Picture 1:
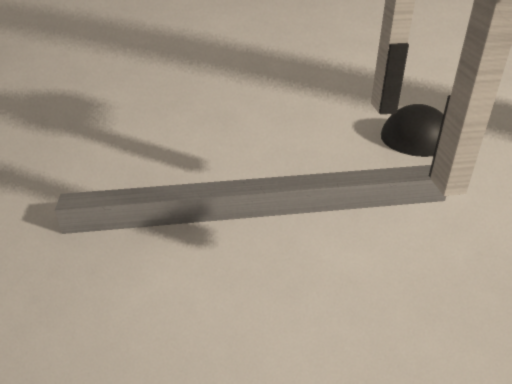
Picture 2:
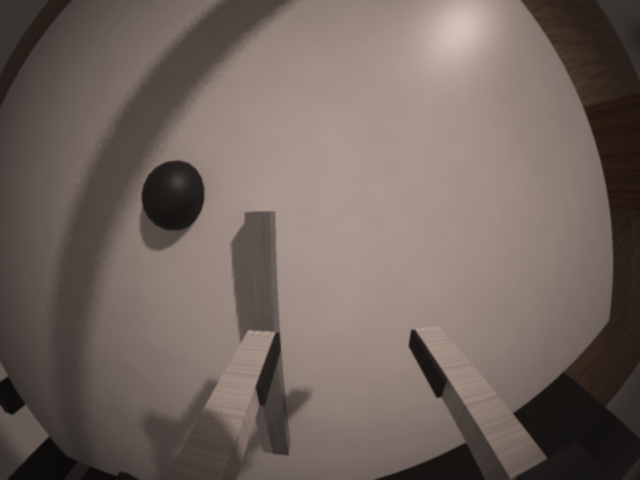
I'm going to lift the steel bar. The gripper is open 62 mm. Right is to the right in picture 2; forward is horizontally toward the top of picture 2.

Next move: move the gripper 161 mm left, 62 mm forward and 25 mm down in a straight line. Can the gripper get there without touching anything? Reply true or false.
true
